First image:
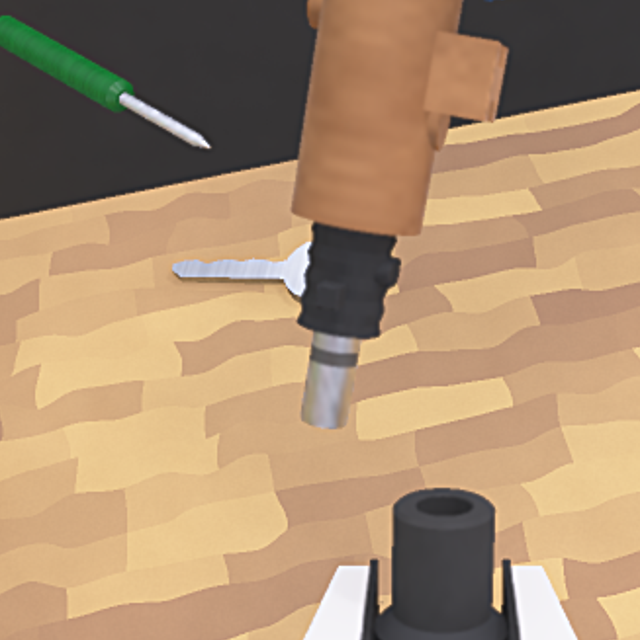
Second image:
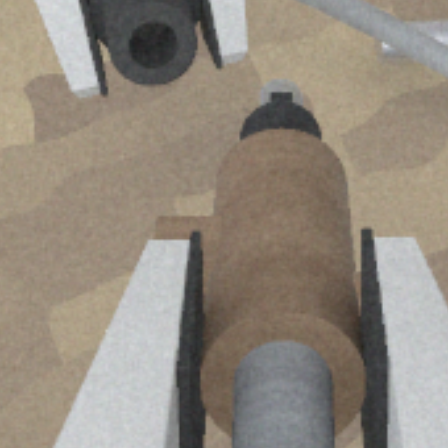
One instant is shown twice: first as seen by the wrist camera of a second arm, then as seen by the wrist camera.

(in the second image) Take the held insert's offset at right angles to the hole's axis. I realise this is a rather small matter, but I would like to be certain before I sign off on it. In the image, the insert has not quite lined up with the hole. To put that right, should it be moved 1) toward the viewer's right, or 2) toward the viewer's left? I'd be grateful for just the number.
2

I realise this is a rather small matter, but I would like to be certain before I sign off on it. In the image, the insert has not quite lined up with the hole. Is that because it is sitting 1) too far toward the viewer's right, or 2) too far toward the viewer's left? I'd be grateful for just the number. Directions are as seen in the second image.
1

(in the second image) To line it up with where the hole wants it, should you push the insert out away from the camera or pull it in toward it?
Pull in

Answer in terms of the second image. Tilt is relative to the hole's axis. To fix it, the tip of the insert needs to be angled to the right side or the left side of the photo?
It needs to be angled to the left side.

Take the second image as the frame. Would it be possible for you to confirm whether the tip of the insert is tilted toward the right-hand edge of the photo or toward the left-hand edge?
It is tilted toward the right-hand edge.
